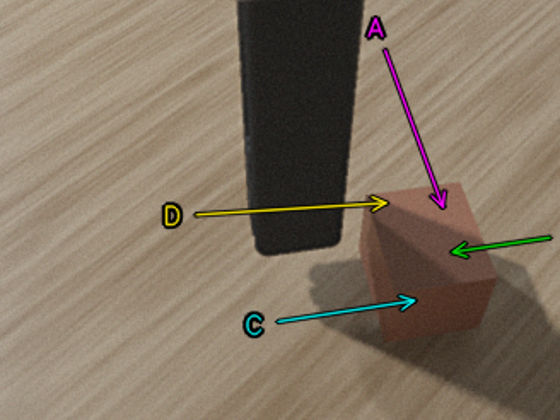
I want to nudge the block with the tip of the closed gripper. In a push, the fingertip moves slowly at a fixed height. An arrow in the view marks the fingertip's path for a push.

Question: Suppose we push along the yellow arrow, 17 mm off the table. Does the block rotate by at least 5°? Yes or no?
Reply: Yes
